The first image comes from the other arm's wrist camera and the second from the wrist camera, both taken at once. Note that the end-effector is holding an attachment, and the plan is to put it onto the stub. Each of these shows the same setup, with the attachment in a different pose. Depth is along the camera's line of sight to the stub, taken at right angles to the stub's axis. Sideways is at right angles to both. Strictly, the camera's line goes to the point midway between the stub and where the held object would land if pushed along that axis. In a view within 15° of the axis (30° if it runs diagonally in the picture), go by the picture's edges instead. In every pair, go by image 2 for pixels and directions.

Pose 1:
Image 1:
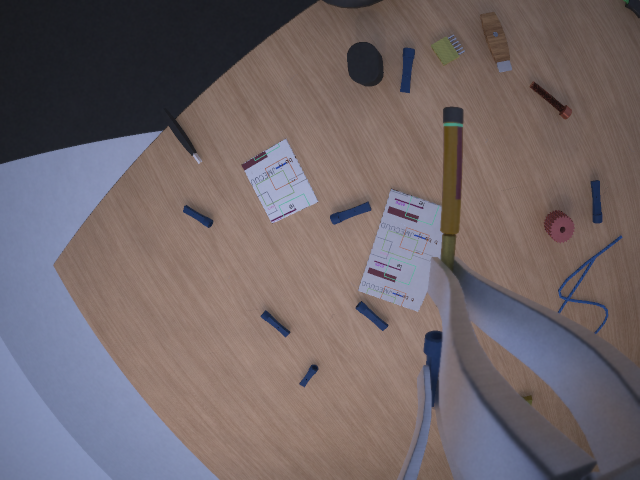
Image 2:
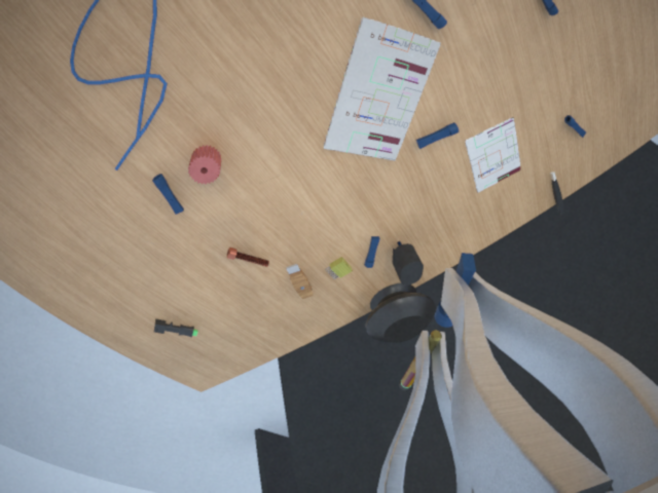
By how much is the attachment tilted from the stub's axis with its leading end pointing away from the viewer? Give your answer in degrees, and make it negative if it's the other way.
-2
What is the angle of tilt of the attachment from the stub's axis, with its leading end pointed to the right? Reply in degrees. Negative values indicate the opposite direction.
4
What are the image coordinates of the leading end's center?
[445, 317]

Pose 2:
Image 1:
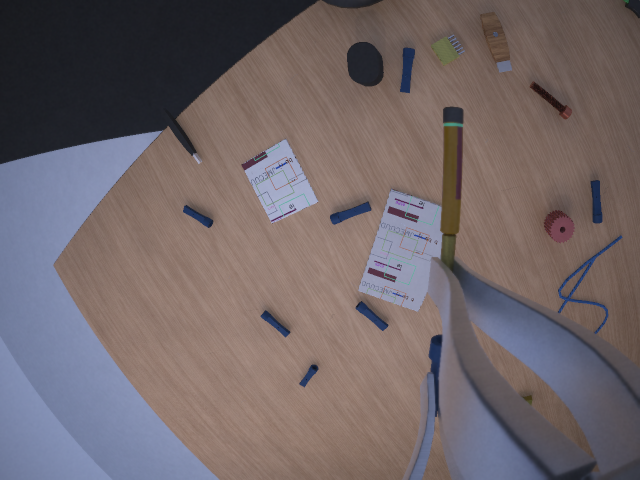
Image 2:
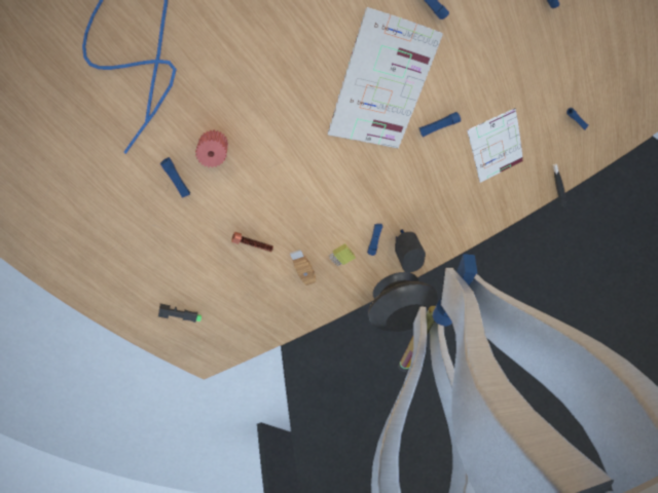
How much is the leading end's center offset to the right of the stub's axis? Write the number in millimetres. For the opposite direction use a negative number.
5.6
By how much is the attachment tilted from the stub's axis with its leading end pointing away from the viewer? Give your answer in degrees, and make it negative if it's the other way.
-1
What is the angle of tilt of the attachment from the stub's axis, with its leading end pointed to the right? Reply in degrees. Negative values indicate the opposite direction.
1
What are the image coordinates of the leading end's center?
[443, 316]
